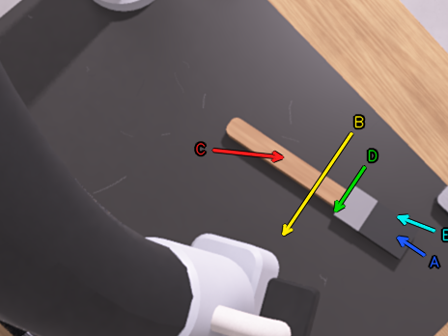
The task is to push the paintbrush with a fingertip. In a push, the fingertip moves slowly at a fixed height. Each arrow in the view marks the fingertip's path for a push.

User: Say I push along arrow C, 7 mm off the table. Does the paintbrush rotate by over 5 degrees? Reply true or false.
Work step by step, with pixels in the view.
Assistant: The push goes from (213, 150) to (281, 157).
In the view, it goes mostly right.
The center of mass is at (330, 192).
The push's line passes above the center of mass.
Pushing right, above the center of mass, turns it clockwise.
Answer: true
